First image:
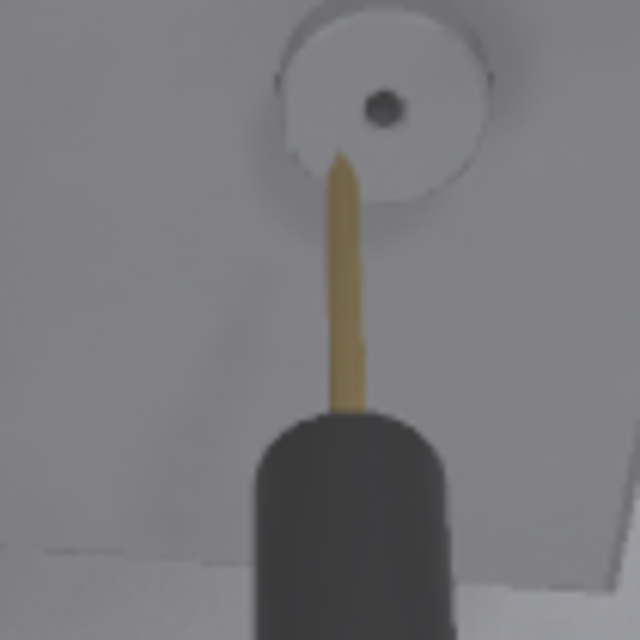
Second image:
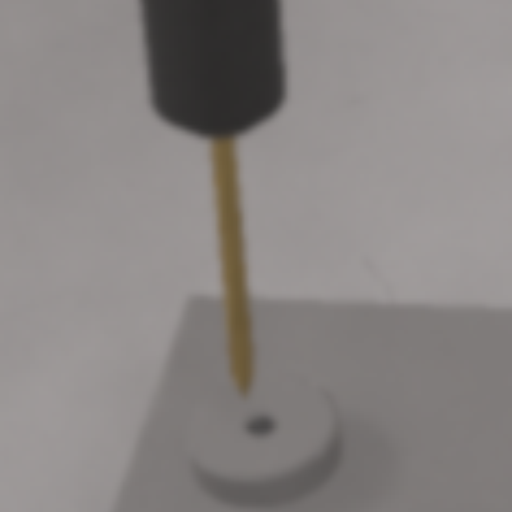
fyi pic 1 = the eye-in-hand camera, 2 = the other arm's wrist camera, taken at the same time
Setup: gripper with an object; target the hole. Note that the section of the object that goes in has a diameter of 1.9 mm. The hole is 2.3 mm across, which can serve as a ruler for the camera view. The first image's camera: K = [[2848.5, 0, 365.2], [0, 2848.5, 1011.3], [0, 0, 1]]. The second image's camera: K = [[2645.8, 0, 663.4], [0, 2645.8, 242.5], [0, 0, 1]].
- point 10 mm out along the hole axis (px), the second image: (244, 331)
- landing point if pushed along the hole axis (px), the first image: (341, 107)
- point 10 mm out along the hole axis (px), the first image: (385, 202)
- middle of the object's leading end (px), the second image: (245, 398)

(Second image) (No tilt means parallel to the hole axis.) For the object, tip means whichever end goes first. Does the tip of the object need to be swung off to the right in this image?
Yes.

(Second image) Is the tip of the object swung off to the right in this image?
No.
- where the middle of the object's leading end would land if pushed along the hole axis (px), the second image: (253, 445)
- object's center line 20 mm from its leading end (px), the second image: (227, 198)
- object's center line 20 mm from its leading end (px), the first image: (346, 370)
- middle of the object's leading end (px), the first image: (340, 152)

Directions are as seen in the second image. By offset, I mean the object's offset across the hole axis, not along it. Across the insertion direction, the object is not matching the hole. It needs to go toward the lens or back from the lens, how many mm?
Back from the lens, 2.4 mm.

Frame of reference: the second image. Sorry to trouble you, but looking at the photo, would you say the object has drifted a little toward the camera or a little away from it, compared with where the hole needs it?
toward

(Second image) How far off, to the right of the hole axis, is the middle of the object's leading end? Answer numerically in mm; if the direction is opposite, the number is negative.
-0.9
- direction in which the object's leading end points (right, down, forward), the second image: [-0.03, 0.78, 0.63]
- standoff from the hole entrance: 5.2 mm
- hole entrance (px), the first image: (384, 112)
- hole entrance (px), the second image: (261, 423)
